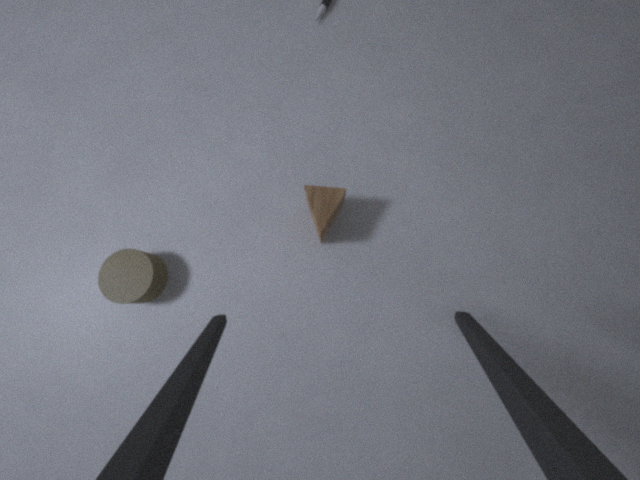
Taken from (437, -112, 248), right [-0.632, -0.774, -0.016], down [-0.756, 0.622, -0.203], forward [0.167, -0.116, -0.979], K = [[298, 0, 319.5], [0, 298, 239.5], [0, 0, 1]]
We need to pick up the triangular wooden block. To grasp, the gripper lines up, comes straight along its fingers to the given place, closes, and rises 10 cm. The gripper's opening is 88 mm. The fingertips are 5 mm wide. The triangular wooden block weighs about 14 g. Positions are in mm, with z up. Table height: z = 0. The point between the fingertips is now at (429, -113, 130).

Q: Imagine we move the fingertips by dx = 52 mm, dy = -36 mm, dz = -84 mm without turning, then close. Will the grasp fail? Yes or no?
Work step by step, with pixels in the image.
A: Open fingertips: (263, 219) and (387, 217)
Their height above the table: 45 mm
Way in: clear.
Between the pads: nothing. They close 6 mm short of it.
Answer: Yes

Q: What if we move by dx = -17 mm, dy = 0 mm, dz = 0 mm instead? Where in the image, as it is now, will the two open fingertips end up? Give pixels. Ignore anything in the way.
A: (253, 355) and (487, 352)

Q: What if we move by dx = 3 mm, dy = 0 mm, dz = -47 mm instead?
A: (251, 309) and (413, 307)

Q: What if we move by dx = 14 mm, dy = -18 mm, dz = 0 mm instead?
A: (242, 262) and (462, 259)

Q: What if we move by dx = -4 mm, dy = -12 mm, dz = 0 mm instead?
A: (257, 307) and (484, 304)
